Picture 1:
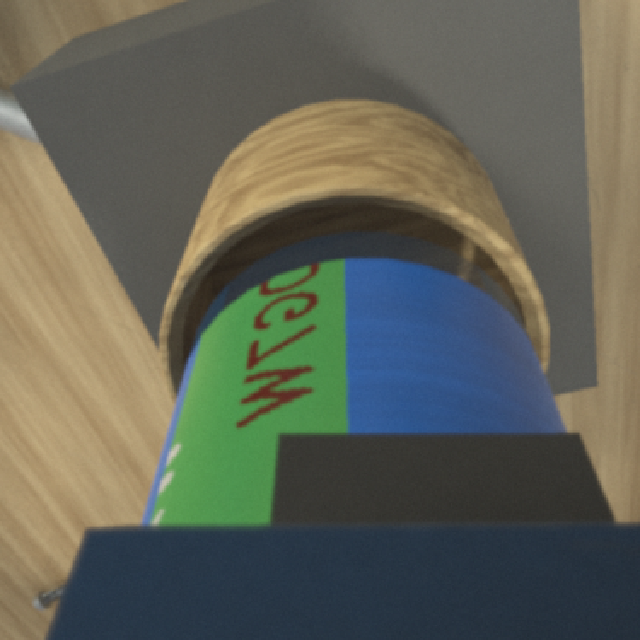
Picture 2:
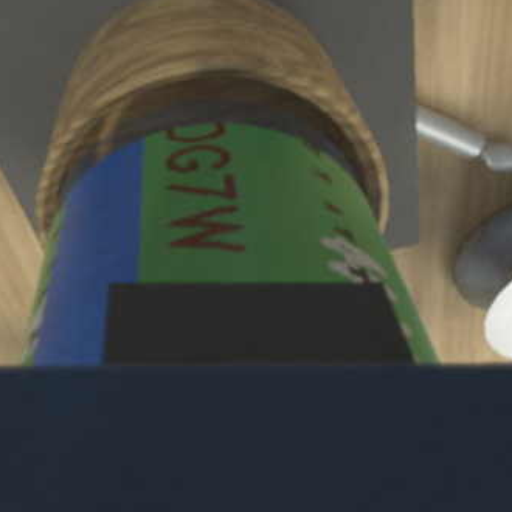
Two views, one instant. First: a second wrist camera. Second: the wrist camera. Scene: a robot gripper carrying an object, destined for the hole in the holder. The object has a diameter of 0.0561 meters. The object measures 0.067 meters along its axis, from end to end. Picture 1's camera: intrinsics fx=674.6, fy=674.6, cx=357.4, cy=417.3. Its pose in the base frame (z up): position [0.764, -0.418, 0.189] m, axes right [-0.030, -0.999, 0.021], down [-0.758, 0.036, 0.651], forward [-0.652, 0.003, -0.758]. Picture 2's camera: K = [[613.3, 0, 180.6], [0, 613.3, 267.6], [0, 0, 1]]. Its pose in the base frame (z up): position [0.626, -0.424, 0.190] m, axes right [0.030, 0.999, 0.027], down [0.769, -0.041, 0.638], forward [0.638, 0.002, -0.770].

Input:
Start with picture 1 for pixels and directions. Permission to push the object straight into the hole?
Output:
Yes. It's lined up and straight, so slide it straight in.
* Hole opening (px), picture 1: (355,374)
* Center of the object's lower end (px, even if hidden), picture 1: (361,383)
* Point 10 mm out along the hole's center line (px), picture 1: (356,412)
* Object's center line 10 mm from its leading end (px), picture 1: (363,422)
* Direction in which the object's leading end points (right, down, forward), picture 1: [-0.02, -0.64, 0.76]
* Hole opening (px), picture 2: (212,231)
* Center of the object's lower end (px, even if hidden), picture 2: (208,237)
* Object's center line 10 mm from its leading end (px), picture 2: (211,272)
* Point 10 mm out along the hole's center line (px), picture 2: (216,265)
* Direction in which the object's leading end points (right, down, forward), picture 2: [-0.02, -0.64, 0.76]
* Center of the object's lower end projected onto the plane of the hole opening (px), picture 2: (207,230)
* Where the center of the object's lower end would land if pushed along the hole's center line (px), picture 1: (361,376)
